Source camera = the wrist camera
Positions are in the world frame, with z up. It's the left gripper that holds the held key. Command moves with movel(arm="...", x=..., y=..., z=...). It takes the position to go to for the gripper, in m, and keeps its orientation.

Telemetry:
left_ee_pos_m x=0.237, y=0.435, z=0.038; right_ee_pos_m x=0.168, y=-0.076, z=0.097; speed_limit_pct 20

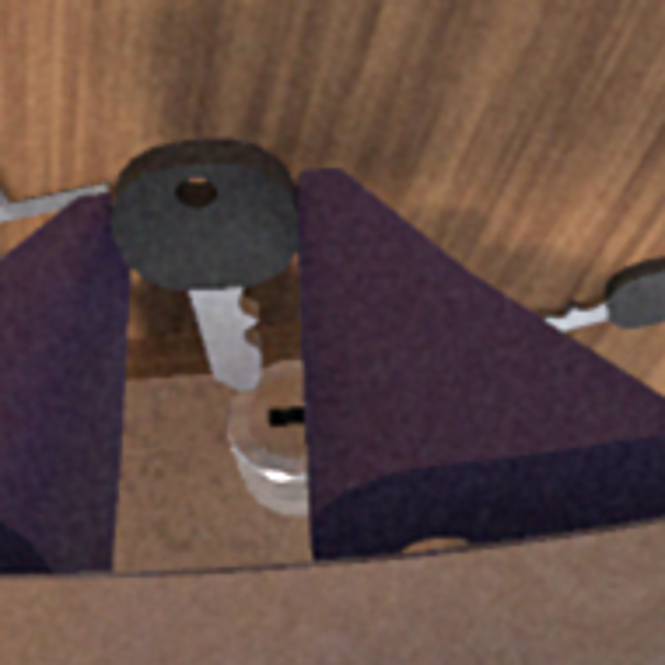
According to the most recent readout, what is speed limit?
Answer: 20%

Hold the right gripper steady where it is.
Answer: movel(arm="right", x=0.168, y=-0.076, z=0.097)
